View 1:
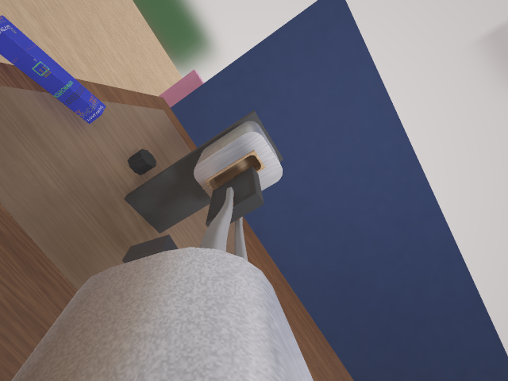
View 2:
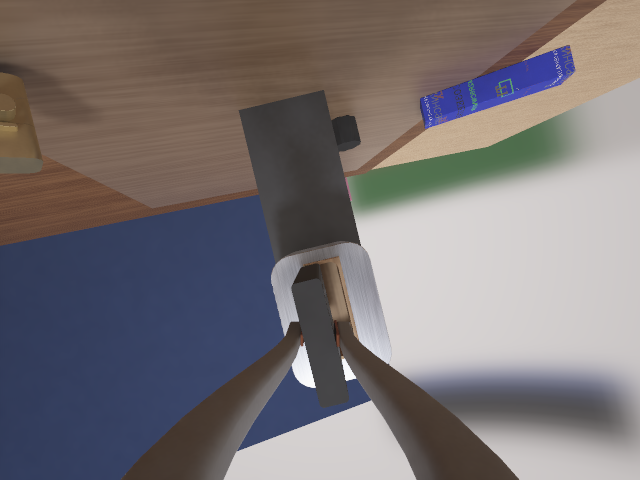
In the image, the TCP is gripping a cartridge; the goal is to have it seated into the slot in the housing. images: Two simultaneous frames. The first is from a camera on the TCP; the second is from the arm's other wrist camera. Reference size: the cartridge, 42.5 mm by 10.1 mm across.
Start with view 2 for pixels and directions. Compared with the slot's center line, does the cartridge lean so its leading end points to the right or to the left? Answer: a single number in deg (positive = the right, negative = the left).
0
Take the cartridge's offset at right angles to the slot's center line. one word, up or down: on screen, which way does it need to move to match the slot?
down
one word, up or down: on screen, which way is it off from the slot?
up
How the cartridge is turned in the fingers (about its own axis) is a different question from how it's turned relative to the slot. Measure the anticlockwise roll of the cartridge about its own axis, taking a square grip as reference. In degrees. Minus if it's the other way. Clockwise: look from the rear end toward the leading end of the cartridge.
+14
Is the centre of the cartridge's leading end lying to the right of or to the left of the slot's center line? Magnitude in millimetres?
6.8 mm left
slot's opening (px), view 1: (234, 174)
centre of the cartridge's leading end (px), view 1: (235, 183)
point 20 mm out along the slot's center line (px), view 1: (234, 184)
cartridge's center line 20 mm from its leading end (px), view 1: (234, 193)
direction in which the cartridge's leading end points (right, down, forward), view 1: [-0.06, -0.44, 0.89]
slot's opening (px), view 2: (332, 309)
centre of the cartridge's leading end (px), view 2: (319, 306)
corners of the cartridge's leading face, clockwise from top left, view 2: (299, 267), (319, 262), (339, 345), (319, 350)
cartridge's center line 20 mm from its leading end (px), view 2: (319, 318)
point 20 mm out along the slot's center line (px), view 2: (334, 320)
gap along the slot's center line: 2.3 mm
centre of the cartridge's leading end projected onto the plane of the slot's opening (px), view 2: (319, 305)
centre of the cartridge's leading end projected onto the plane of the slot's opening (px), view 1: (235, 182)
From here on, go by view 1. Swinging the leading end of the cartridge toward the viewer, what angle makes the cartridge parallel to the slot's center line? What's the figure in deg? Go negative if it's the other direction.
+1
